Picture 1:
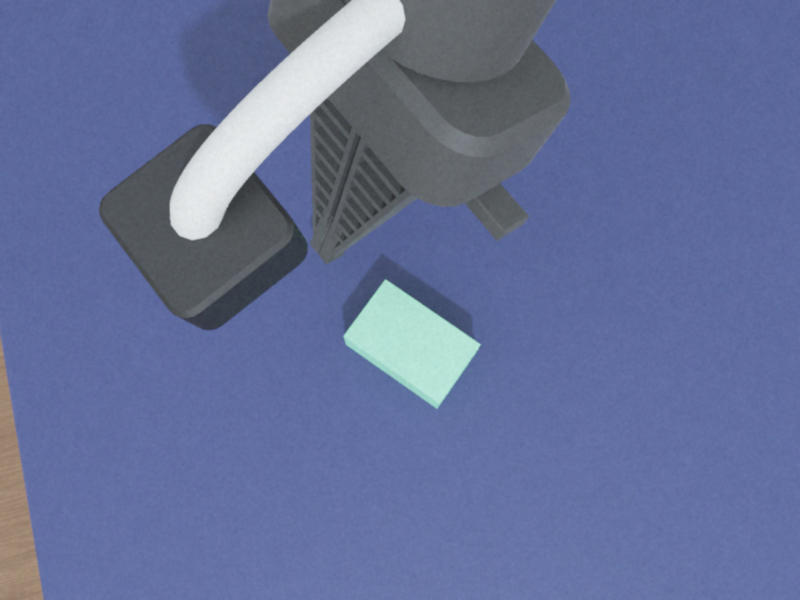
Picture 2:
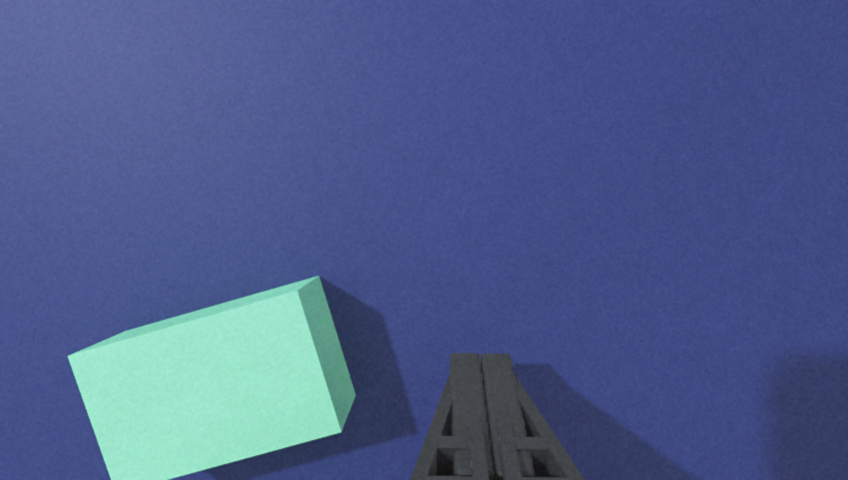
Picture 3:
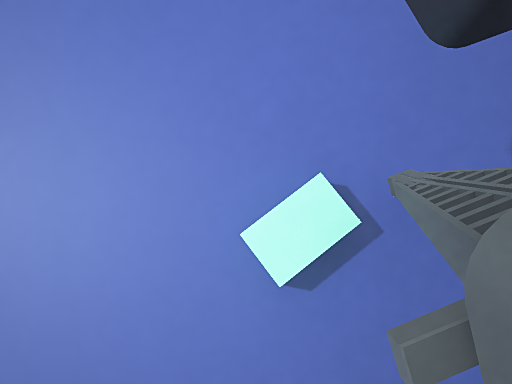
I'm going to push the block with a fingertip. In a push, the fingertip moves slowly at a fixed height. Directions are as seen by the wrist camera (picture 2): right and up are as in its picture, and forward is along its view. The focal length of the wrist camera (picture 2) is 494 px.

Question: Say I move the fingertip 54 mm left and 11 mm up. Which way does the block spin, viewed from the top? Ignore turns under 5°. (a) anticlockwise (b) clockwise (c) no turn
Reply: a

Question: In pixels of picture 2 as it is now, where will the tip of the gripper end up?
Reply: (218, 318)

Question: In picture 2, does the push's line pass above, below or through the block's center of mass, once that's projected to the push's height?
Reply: Above it

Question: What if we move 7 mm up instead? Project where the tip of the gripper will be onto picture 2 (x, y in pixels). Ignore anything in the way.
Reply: (478, 336)

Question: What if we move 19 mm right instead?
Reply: (568, 370)
